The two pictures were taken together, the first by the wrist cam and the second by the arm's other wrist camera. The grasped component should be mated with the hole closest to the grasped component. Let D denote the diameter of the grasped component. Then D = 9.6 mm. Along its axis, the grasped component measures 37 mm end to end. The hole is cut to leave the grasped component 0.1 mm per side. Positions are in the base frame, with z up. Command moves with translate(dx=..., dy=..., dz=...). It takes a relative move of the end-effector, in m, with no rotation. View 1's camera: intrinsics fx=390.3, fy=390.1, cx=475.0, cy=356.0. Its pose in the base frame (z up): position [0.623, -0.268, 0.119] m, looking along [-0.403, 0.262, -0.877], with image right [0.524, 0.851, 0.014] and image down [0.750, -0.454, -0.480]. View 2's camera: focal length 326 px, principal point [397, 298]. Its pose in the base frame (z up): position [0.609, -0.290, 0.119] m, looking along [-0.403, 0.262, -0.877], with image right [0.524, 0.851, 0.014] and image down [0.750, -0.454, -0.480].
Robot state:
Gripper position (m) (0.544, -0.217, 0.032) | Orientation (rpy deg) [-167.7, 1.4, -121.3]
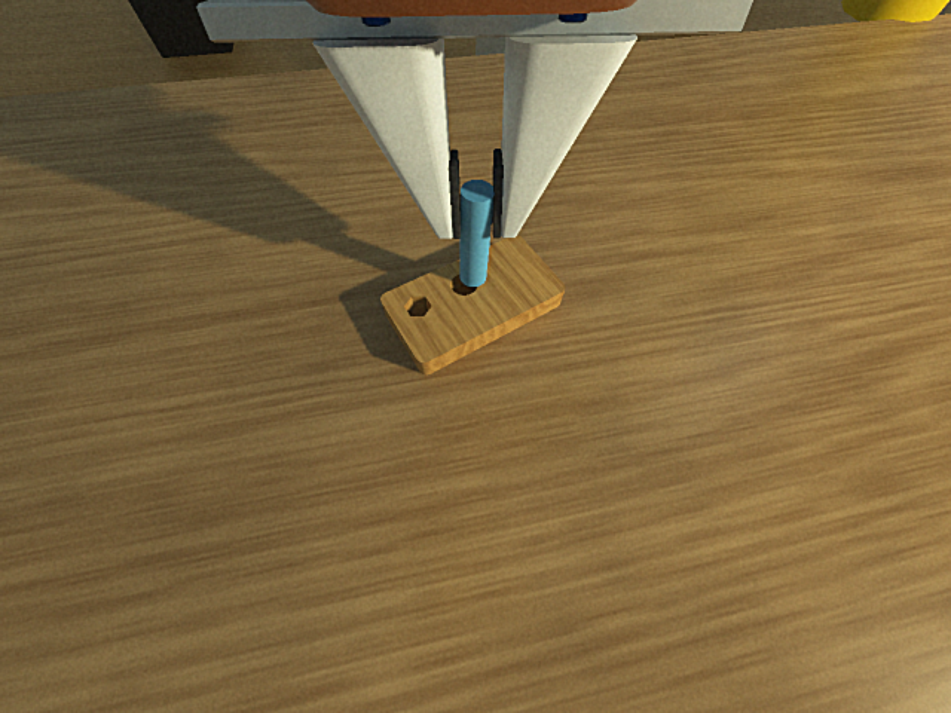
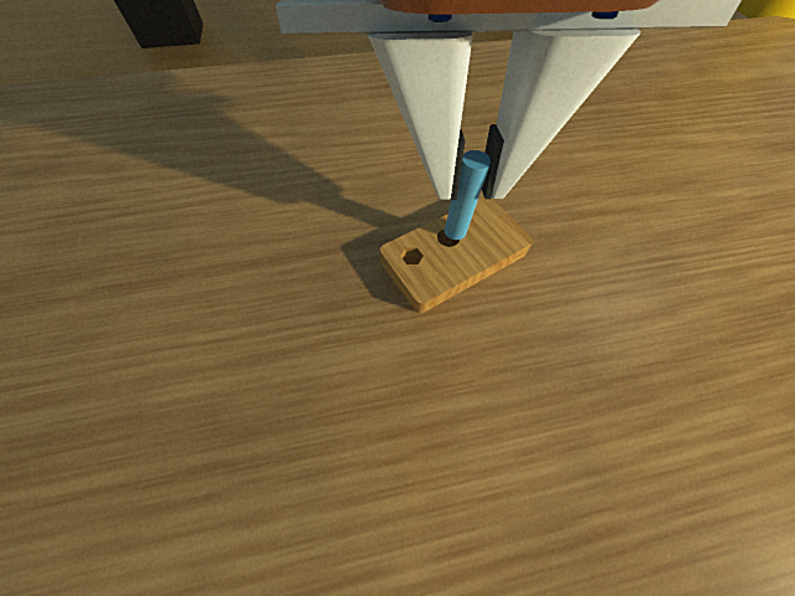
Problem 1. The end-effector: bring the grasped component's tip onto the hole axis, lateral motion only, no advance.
translate(dx=0.001, dy=-0.005, dz=0.000)
